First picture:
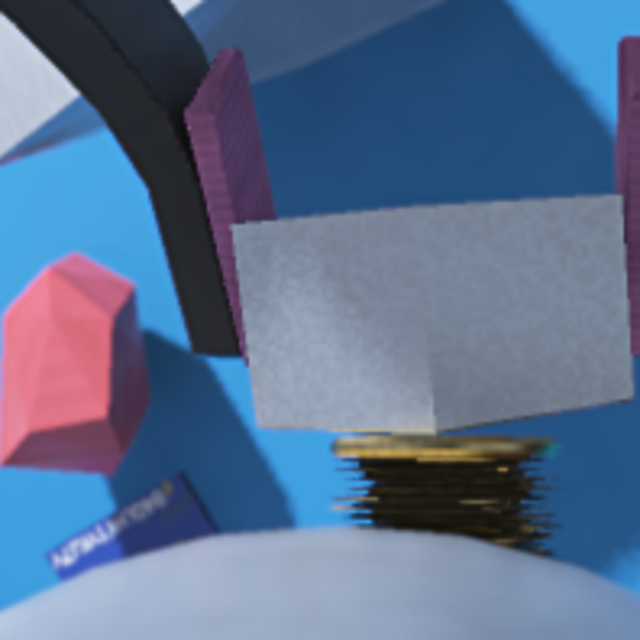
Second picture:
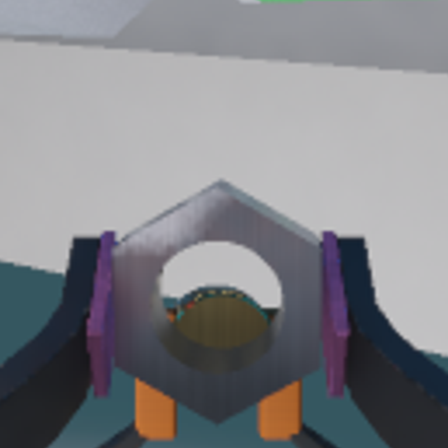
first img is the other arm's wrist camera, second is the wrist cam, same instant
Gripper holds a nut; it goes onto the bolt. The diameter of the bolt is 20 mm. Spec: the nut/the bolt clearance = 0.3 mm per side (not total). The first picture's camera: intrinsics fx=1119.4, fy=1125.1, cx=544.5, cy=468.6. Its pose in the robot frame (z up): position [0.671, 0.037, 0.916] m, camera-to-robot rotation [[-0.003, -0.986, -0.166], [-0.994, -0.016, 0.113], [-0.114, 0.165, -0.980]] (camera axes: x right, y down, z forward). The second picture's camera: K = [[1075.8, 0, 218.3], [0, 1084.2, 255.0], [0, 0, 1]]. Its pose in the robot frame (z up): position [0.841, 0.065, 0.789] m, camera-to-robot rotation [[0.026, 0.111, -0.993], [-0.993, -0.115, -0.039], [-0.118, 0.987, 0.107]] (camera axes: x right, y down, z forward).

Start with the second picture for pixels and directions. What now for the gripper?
Tilt the nut's rear end 4° right and 11° up in the image, pivoting on its leading end. Move the nut 10.3 mm down in the image. Then guide it straight on.
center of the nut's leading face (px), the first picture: (453, 400)
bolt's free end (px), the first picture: (446, 437)
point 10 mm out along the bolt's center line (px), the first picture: (446, 317)
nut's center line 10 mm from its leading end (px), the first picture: (443, 290)
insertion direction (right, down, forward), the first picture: [0.00, 1.00, 0.01]
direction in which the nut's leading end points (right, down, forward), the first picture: [0.07, 0.98, 0.20]
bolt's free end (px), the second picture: (222, 348)
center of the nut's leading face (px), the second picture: (221, 288)
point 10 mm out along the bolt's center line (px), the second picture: (224, 351)
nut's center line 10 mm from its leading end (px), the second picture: (219, 299)
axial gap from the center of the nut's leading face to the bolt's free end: 3.7 mm
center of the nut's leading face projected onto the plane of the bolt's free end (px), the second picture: (221, 288)
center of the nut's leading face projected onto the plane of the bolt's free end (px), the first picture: (453, 439)

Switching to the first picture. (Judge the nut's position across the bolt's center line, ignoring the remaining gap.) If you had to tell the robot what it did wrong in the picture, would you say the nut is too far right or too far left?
I'd say it's too far right.

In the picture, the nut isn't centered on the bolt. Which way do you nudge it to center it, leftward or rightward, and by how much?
Leftward, 0.6 mm
